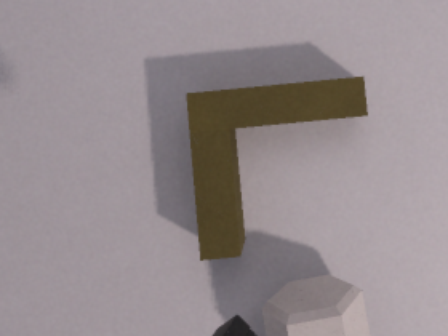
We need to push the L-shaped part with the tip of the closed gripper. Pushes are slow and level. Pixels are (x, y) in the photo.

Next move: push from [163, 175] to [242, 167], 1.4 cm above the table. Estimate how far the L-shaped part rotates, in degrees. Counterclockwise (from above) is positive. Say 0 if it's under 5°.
18
